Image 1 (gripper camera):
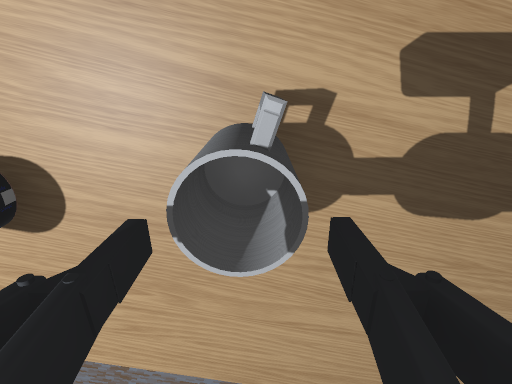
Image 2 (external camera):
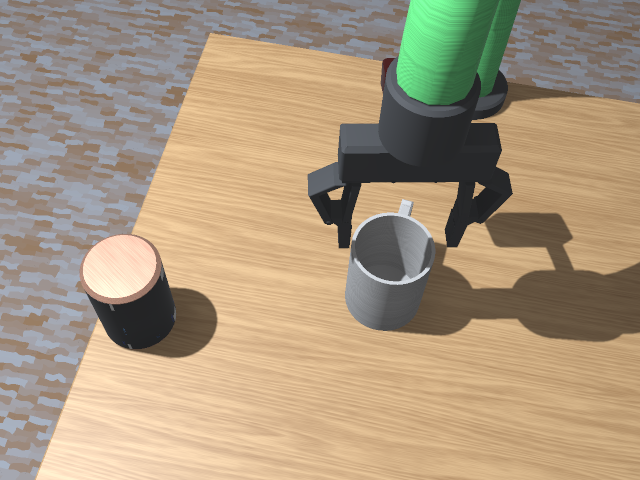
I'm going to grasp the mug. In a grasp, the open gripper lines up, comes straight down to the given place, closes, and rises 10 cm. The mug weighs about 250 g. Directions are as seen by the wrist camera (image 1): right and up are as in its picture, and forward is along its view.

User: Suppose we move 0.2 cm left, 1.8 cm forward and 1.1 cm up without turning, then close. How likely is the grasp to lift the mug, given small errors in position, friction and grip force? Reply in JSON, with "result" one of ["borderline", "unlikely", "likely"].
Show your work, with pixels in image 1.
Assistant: Open fingertips: (158, 212) and (316, 210)
Their height above the table: 9.7 cm
Way in: clear.
The fingers overlap it by 0.4 cm from their tips.
Width at the pads: 7.8 cm
Once gripped, the pads press on it head-on.
Weight: about 250 g
Center of mass: (245, 176), 0.3 cm horizontally from the middle of where it's gripped
The pads can hold that.
Answer: {"result": "likely"}
